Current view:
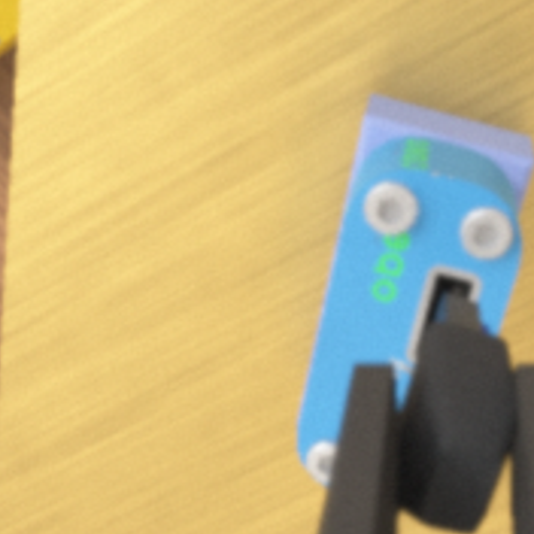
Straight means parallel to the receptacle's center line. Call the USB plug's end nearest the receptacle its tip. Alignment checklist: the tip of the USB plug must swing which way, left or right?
right
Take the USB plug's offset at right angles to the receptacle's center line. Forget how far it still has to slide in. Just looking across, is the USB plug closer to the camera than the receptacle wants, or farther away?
closer
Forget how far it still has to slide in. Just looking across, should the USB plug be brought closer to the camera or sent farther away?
farther away
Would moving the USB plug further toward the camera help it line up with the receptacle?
No
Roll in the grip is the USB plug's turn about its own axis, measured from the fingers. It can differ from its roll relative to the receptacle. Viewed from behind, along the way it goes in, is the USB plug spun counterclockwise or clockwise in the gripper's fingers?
clockwise
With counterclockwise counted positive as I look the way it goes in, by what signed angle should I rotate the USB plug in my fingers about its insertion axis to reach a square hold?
17°
